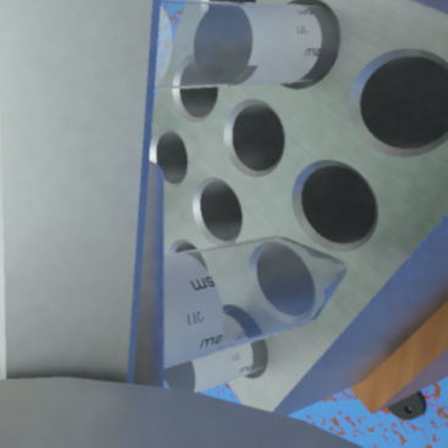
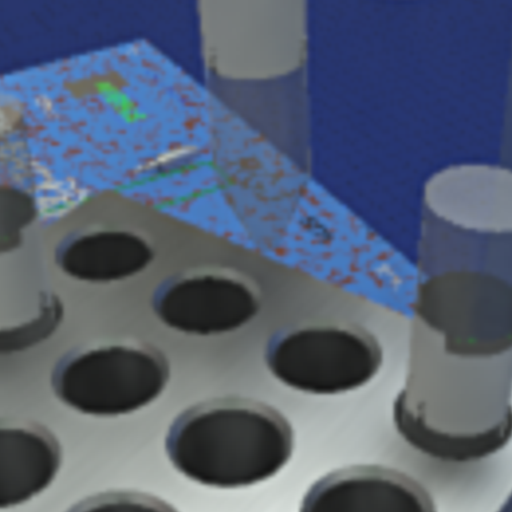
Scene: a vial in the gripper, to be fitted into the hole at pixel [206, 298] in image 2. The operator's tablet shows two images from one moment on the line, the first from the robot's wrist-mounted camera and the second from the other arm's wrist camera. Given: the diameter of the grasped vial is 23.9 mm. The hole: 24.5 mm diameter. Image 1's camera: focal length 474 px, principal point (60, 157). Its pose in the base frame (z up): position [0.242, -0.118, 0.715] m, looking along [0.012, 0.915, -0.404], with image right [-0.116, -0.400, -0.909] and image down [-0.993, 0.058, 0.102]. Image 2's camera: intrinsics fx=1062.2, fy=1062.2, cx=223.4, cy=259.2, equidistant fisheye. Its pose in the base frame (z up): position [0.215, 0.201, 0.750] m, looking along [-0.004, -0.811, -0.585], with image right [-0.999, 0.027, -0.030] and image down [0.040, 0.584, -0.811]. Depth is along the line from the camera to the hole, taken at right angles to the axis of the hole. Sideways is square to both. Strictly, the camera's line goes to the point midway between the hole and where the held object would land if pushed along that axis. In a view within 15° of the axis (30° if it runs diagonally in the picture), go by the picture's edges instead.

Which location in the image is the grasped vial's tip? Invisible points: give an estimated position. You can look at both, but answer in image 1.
(336, 268)
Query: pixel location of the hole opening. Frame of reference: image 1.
(331, 205)
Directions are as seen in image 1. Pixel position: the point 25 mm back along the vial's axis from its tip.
(273, 283)
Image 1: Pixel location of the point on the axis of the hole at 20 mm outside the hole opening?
(284, 215)
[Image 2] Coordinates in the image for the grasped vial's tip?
(267, 245)
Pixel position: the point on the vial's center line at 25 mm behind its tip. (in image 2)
(262, 161)
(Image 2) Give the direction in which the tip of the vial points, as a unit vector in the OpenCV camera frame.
[0.07, 0.81, 0.58]
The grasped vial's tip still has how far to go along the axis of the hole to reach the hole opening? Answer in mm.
10.8 mm
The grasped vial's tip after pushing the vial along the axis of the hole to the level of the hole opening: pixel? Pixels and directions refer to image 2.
(267, 278)
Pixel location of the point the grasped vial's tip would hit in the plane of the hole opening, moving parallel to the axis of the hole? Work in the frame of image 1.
(361, 260)
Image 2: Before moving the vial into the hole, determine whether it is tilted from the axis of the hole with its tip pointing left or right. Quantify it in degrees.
2° right
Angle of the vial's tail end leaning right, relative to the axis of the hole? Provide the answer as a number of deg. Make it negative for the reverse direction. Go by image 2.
-2
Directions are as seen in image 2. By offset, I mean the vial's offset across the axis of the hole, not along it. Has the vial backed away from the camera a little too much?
Yes
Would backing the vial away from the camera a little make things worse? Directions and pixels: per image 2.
Yes
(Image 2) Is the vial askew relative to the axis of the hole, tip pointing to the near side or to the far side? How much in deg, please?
1° to the near side
